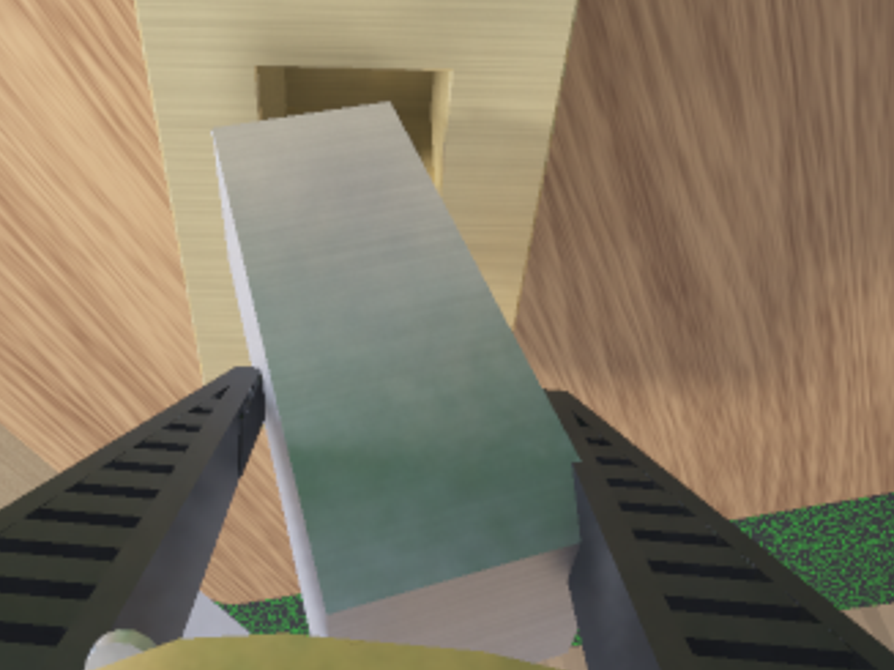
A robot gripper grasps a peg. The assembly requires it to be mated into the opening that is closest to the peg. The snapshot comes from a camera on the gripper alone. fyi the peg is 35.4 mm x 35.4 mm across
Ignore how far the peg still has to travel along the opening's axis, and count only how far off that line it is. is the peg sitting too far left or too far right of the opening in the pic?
too far left
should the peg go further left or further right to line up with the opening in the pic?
further right
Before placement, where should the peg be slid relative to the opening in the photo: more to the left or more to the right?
It should be slid more to the right.
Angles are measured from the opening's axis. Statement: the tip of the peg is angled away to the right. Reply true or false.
false
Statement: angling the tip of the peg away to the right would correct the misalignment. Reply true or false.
true
